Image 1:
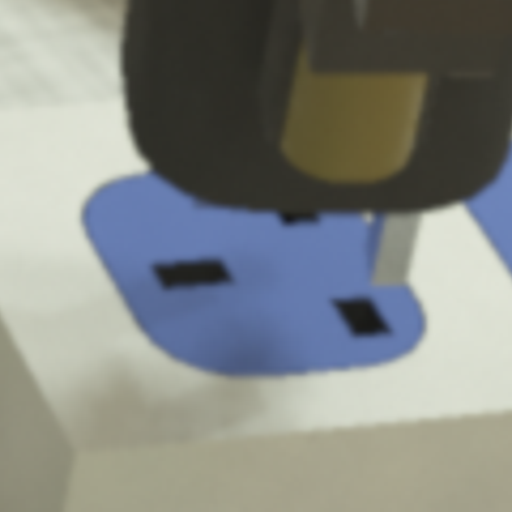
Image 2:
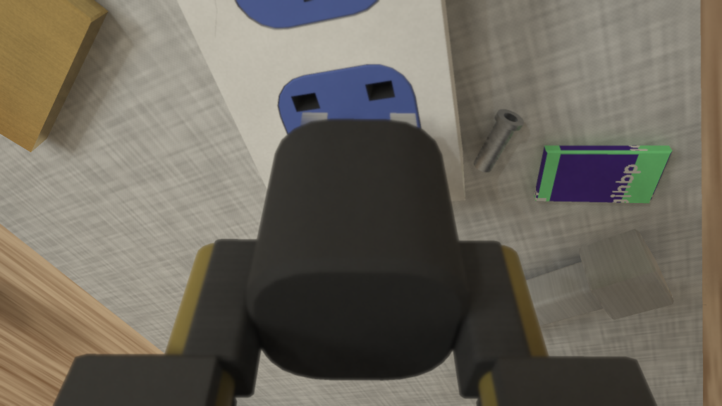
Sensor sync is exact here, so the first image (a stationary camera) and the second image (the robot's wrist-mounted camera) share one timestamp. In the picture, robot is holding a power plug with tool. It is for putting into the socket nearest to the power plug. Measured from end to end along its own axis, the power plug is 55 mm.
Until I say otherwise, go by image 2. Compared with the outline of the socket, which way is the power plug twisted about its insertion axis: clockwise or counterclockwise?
It's twisted clockwise.
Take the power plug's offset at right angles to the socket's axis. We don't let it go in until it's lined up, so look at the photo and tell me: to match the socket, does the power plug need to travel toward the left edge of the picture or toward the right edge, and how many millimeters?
Toward the left edge, 4 mm
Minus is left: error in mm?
4 mm
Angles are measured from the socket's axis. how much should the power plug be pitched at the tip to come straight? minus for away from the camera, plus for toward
-2°
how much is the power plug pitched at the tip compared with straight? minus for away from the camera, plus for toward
+2°
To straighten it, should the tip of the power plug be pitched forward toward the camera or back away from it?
The tip should be pitched back away from the camera.
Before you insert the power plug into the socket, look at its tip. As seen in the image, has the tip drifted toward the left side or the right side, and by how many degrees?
The left side, 8 degrees
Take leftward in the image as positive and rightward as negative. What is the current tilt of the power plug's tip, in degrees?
8°
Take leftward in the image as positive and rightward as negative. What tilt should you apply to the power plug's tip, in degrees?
-8°
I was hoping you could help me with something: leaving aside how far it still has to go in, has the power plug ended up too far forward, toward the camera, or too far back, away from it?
forward
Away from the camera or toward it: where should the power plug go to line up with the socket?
Away from it
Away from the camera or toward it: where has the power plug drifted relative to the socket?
Toward it
